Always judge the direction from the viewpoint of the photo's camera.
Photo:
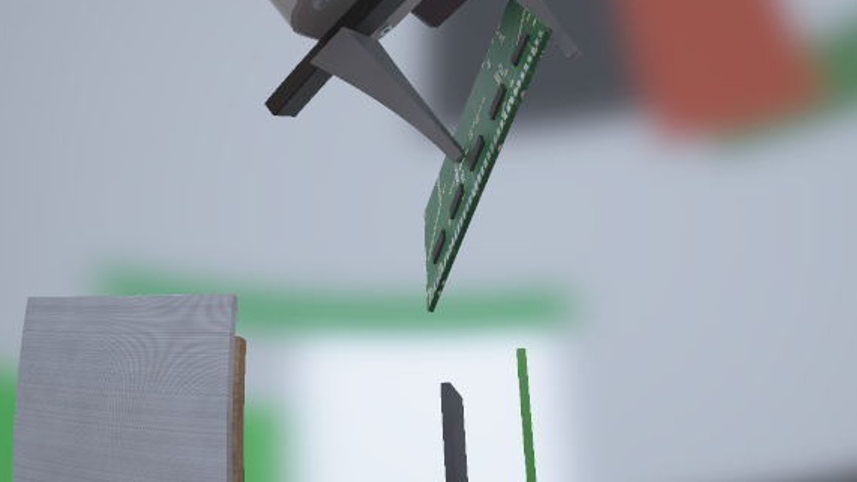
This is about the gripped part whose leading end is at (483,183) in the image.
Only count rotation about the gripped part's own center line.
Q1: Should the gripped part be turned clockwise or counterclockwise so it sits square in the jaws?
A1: Clockwise
